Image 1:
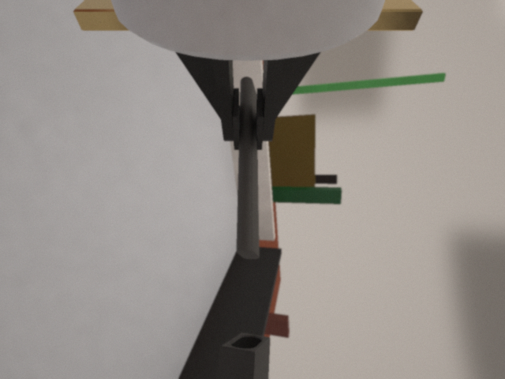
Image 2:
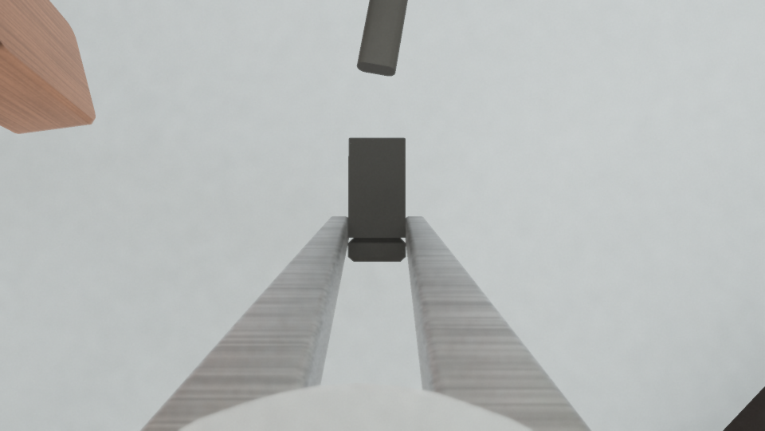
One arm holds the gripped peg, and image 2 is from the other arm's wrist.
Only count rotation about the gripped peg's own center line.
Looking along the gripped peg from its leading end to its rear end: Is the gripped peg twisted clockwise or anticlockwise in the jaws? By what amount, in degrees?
anticlockwise, 15°
